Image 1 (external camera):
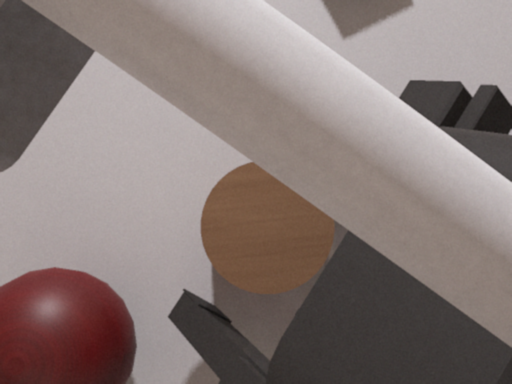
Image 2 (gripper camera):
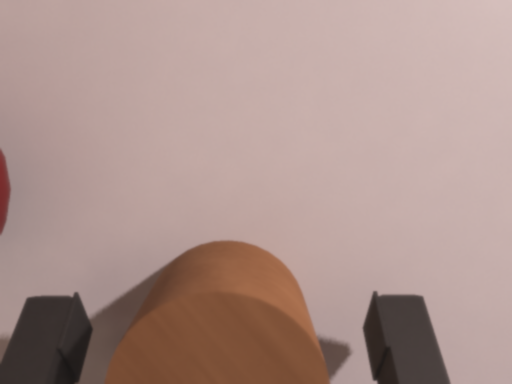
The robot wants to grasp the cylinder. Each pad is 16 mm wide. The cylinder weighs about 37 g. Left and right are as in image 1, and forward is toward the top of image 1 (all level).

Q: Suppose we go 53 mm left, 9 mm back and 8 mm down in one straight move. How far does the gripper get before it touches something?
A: About 15 mm
